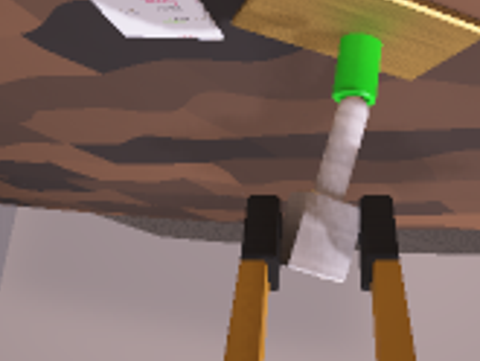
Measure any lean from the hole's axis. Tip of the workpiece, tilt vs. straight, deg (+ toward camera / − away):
5°

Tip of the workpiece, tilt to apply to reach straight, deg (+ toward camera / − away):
-5°

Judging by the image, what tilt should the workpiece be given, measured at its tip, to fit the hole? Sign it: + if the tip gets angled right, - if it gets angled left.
-8°

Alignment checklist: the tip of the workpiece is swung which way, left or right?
right

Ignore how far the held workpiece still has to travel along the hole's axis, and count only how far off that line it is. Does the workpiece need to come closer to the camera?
No.

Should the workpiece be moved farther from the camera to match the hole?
Yes
